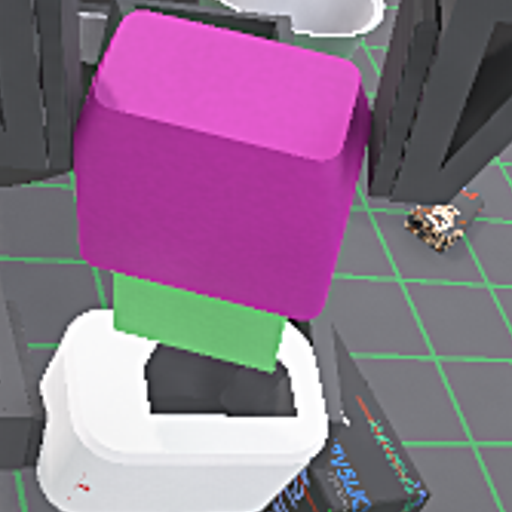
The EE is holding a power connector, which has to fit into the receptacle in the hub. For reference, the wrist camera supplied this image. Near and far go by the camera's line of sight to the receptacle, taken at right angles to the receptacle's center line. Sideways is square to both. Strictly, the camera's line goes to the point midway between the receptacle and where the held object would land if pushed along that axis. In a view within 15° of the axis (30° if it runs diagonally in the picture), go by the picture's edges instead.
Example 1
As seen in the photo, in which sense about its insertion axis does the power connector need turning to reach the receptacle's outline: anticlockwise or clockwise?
anticlockwise
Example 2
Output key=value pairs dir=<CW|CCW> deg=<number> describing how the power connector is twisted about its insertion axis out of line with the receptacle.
dir=CW deg=23
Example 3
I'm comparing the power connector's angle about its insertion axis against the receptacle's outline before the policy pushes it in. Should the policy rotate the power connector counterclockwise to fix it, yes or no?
Yes.
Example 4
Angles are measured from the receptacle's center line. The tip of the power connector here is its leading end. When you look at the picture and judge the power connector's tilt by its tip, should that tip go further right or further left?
The tip should go further left.
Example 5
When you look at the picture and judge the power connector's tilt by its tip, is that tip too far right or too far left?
The tip is too far right.
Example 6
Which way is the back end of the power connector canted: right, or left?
It's canted left.
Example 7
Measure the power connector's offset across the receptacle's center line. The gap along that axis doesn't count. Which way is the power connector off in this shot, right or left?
It's off to the left.
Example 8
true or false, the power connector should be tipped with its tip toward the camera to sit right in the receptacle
true
